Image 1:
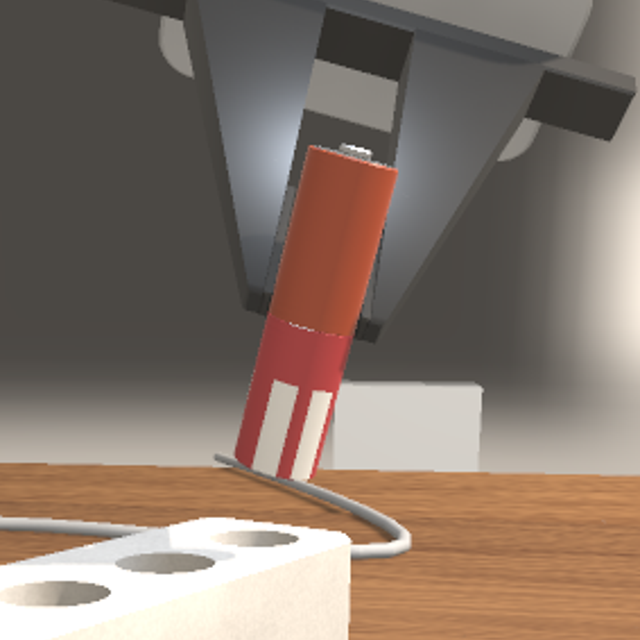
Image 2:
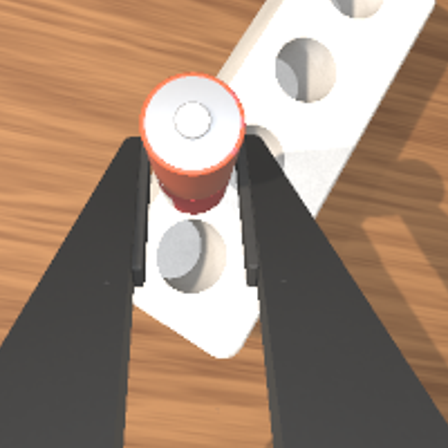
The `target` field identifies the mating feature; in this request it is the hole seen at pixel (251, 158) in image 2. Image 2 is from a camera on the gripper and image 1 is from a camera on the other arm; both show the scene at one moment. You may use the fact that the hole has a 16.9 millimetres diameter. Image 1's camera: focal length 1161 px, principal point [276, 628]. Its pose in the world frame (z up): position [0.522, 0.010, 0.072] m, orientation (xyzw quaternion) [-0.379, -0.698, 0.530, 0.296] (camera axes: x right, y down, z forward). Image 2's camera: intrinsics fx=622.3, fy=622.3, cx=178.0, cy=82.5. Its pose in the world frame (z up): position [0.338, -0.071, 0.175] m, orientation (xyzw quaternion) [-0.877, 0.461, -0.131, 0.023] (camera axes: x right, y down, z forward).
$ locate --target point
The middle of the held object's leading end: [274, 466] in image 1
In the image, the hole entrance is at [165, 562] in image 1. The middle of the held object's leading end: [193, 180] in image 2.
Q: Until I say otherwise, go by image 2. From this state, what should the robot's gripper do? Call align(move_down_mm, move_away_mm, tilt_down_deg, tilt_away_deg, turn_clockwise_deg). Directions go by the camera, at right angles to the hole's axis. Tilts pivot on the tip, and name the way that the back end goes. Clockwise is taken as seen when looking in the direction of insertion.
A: align(-3.5, 18.6, 10, 13, 0)
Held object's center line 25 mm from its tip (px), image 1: [312, 319]
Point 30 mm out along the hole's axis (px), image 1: [163, 379]
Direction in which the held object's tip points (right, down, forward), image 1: [-0.25, 0.89, 0.39]
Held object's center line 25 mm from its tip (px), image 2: [193, 157]
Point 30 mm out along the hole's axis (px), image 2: [301, 151]
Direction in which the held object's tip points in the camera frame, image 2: [0.03, 0.31, 0.95]
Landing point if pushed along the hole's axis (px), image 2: [178, 181]
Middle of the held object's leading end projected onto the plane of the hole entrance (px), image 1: [273, 557]
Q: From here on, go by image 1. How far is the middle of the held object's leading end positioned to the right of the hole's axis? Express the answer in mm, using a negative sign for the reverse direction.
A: 18.3
